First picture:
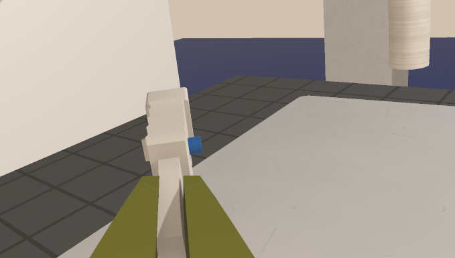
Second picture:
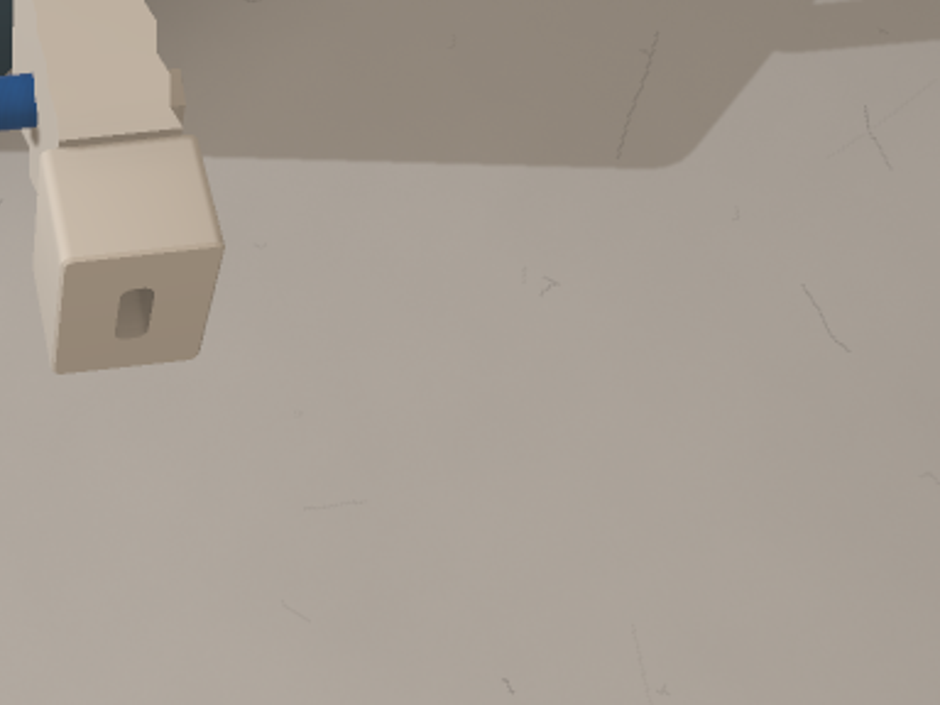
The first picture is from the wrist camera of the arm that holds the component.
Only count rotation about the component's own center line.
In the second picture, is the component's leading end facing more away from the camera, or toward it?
toward

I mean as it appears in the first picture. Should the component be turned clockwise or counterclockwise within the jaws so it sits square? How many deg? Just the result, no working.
8° clockwise
